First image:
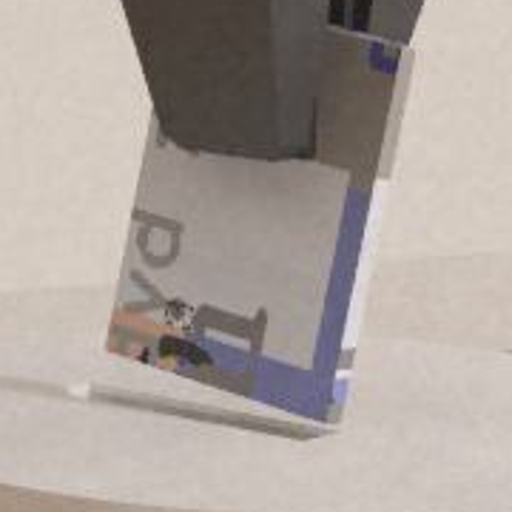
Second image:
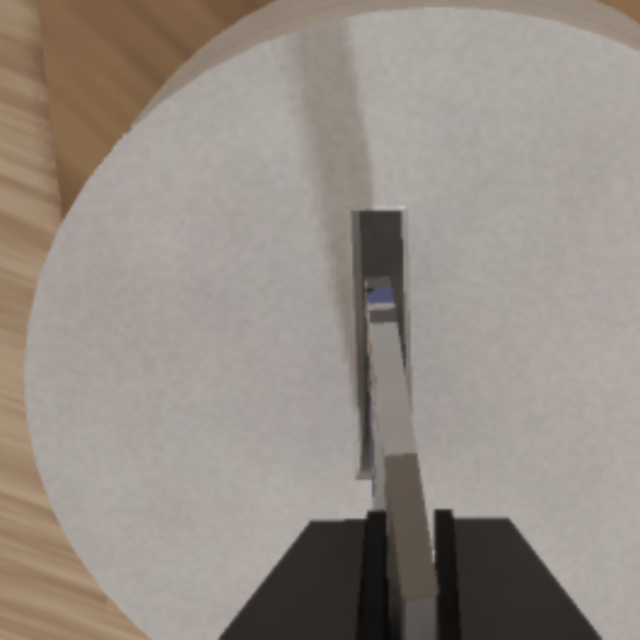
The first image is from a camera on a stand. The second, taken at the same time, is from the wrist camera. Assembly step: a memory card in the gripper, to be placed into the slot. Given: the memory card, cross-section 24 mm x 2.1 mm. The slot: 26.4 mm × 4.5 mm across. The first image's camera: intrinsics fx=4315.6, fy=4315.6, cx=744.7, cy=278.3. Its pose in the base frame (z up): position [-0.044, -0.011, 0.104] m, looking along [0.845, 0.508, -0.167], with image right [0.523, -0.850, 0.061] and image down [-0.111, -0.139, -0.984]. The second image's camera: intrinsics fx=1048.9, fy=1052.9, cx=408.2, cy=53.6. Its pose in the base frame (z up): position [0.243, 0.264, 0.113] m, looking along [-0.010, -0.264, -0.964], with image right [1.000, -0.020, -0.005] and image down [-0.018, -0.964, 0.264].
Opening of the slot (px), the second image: (380, 348)
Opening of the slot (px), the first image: (193, 410)
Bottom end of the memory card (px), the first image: (220, 387)
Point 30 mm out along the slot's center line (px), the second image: (365, 606)
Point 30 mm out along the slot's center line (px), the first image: (207, 59)

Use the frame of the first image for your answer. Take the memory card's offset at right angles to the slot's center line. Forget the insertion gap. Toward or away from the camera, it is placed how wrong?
Too much toward the camera
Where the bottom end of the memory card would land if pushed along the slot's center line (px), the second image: (381, 376)

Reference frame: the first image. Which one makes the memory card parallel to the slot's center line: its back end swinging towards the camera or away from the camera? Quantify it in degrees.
1° towards
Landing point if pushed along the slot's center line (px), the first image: (219, 416)
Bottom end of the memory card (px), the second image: (380, 392)
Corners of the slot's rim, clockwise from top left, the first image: (55, 390), (89, 383), (333, 431), (301, 439)
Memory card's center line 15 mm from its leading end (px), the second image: (396, 524)

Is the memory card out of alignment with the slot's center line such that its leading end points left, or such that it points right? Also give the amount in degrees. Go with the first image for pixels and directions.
9° left
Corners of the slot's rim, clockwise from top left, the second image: (350, 212), (401, 212), (407, 474), (360, 475)
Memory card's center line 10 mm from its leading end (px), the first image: (243, 272)
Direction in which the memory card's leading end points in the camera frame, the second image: [-0.10, -0.36, 0.93]

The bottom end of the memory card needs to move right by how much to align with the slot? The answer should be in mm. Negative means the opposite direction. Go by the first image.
-2

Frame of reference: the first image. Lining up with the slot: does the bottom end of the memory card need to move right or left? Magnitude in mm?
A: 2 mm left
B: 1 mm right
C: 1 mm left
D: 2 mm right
A

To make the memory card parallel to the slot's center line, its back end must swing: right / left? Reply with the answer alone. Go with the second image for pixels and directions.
Left

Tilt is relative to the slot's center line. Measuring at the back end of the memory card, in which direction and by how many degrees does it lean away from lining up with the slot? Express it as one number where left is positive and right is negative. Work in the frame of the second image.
-7°
